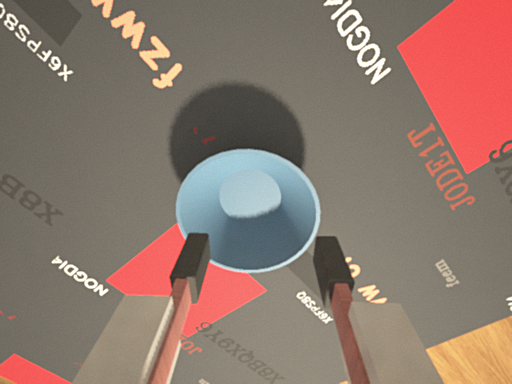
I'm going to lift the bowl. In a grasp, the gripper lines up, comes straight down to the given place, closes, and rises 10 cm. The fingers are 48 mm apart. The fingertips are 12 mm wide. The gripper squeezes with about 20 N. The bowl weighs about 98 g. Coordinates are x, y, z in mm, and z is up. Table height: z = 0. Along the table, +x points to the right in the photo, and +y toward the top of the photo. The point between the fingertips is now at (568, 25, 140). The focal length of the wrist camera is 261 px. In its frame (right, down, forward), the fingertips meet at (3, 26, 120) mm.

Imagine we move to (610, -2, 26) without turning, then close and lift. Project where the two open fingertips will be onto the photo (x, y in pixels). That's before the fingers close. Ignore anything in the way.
(282, 190) and (336, 192)

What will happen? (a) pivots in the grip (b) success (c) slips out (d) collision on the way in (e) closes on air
a
